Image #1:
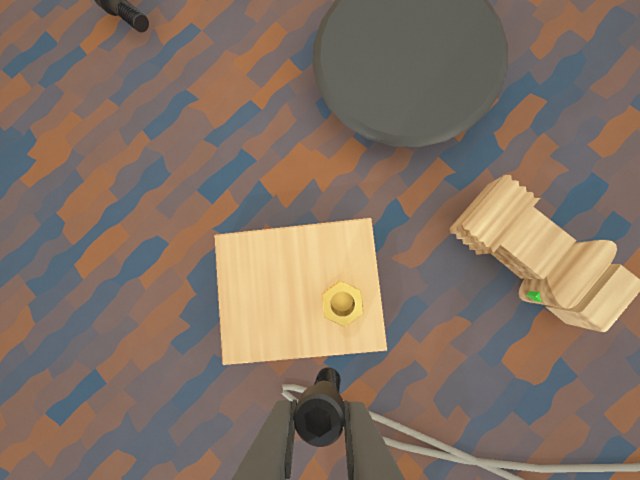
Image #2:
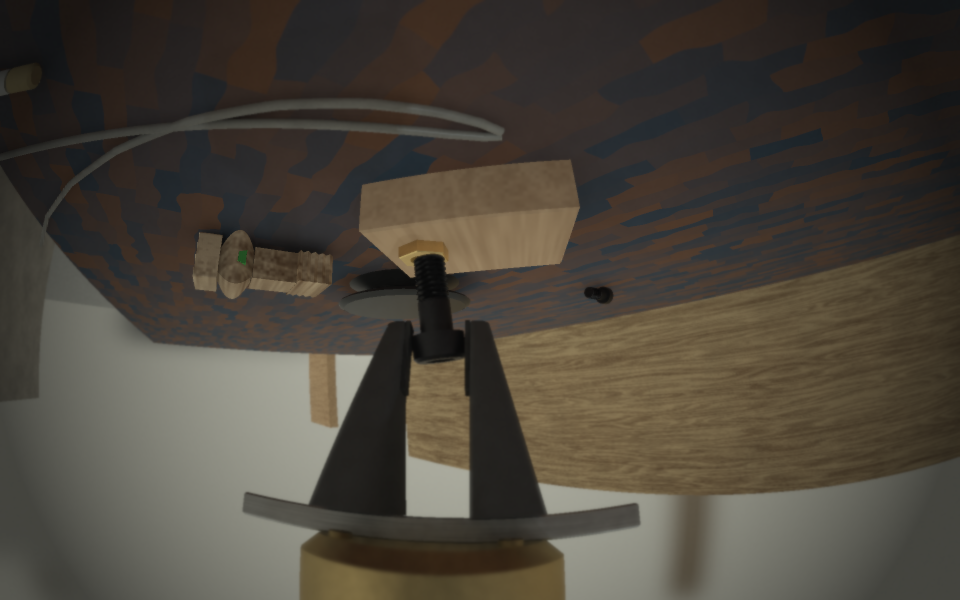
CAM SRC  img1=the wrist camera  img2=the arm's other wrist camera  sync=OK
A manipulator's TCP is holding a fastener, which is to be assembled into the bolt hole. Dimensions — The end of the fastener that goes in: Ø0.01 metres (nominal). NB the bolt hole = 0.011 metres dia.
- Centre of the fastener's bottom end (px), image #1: (328, 378)
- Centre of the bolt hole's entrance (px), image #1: (342, 304)
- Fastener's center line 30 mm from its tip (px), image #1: (318, 419)
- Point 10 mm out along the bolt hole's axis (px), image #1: (343, 306)
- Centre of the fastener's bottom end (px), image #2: (429, 259)
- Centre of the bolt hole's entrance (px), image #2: (424, 260)
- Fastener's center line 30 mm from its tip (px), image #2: (440, 356)
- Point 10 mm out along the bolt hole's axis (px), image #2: (424, 284)
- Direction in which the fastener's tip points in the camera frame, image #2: [-0.14, -0.96, 0.25]
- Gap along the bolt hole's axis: 9.8 mm
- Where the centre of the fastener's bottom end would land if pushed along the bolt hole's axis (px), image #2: (428, 230)
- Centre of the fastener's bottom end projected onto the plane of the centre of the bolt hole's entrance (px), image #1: (329, 370)

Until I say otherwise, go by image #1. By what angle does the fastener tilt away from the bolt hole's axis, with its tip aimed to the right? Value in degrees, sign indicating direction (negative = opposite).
+5

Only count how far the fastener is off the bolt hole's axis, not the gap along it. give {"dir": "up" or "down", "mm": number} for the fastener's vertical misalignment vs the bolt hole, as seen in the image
{"dir": "down", "mm": 28.5}

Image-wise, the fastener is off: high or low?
Low

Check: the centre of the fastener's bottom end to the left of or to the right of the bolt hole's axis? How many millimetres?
Left, 5.9 mm

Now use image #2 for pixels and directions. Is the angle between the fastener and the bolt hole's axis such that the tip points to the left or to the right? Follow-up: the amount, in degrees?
Left, 4 degrees

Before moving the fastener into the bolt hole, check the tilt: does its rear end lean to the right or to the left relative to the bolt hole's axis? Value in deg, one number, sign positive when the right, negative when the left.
+4
